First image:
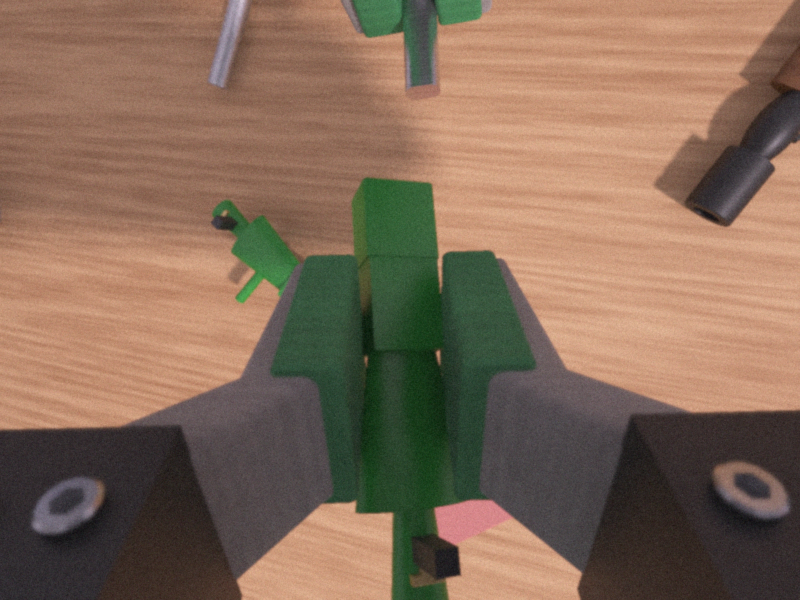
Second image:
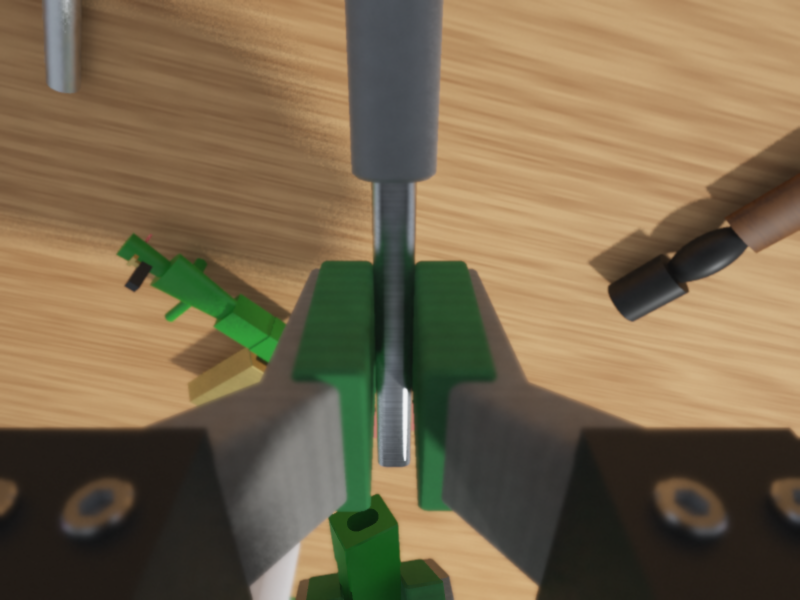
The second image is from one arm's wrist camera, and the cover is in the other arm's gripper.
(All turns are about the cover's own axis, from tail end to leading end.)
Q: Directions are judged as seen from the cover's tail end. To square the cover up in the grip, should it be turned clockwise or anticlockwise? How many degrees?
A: anticlockwise, 18°

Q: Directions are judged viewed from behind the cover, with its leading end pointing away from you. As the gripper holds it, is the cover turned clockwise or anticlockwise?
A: clockwise

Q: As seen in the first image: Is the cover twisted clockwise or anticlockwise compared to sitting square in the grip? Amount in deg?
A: clockwise, 18°

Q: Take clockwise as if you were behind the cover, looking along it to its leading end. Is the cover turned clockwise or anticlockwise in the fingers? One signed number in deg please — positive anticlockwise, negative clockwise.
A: -18
